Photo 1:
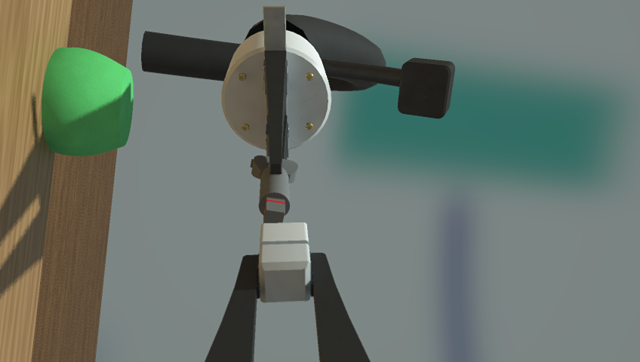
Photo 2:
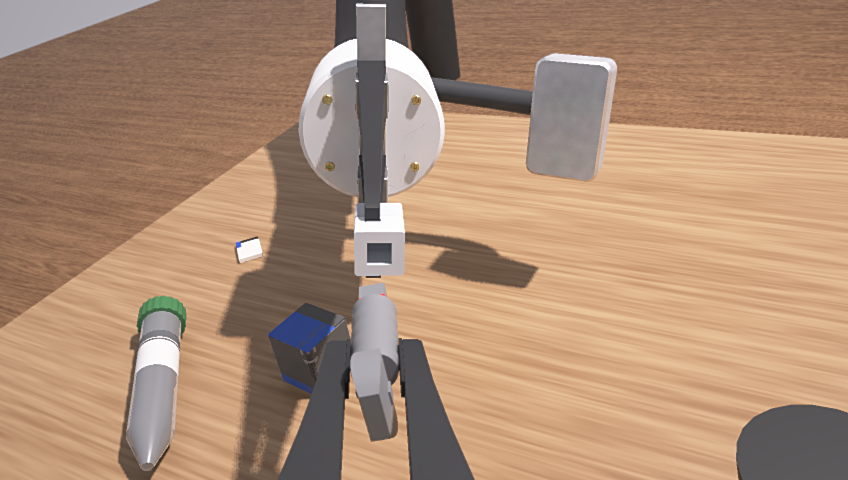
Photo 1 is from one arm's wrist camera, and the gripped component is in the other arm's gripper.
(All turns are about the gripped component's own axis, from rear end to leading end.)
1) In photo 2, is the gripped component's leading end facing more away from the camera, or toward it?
away

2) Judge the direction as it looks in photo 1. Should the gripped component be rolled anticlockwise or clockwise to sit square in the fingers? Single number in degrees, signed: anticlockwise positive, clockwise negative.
12

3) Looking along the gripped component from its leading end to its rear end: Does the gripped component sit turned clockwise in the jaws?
yes
